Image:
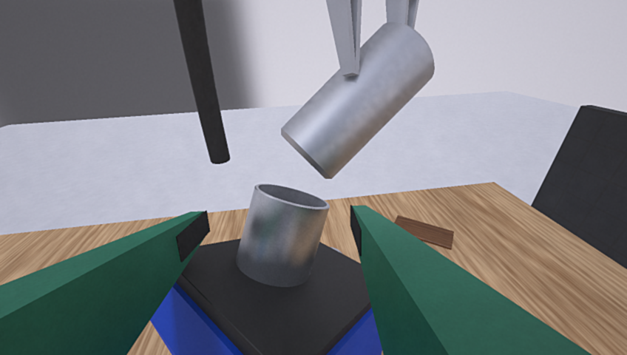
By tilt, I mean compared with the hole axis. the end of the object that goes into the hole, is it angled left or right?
left

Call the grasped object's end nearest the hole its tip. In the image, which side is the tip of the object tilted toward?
Left

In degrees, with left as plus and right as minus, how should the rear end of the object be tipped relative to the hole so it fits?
+29°

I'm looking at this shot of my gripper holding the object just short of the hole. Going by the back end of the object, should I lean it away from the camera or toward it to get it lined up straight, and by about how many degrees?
Toward the camera, 2°

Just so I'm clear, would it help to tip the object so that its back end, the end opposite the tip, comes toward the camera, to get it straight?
Yes
